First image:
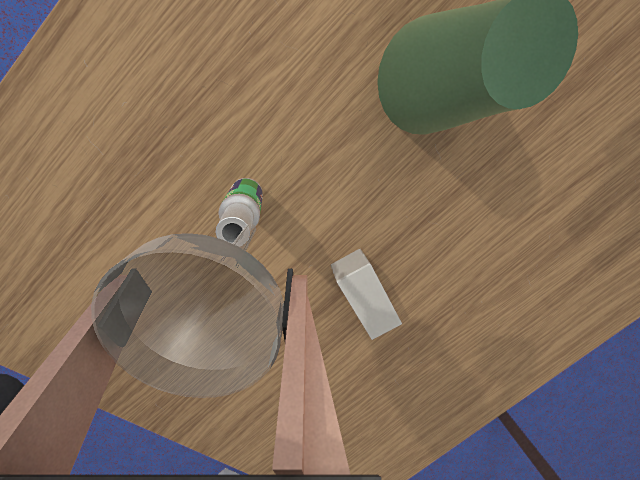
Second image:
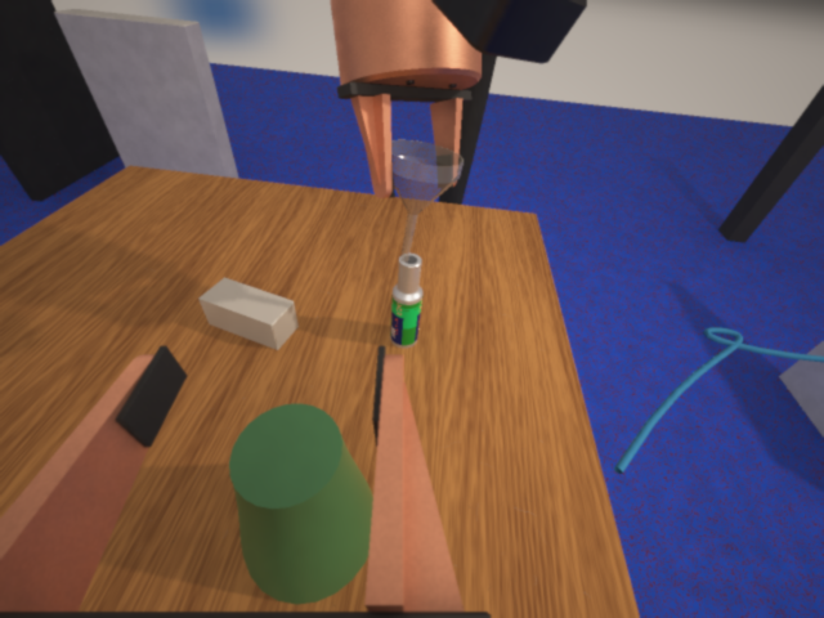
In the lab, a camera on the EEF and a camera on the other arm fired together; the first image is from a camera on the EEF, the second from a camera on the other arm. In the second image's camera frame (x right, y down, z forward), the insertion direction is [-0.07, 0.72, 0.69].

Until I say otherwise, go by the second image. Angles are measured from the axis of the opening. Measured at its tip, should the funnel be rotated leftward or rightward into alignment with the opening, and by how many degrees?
Rightward, 5°
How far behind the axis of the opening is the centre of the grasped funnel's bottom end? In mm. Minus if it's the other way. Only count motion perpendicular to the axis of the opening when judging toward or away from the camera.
-10.0
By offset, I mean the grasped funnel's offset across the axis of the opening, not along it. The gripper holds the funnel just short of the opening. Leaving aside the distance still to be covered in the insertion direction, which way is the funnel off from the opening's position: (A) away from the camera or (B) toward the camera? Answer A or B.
B
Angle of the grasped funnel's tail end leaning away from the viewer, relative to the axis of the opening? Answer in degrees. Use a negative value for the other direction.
7
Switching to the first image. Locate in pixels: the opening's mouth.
[232, 232]
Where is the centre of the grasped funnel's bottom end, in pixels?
[250, 228]
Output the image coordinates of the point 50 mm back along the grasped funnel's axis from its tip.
[220, 278]
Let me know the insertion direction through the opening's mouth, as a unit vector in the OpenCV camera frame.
[-0.15, -0.38, 0.91]
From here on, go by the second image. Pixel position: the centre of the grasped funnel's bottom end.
[404, 260]
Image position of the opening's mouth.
[410, 259]
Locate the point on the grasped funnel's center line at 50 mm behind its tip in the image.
[416, 195]
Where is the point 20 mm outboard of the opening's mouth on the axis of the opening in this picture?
[412, 237]
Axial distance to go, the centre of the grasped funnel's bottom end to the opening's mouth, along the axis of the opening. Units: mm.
6.2 mm
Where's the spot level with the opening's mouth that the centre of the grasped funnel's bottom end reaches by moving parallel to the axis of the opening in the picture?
[403, 266]
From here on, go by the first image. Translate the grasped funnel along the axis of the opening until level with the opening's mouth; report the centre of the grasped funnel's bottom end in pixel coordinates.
[251, 224]
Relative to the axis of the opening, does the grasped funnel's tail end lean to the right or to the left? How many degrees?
left, 8 degrees
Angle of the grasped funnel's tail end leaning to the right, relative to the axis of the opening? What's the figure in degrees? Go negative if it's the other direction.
-8
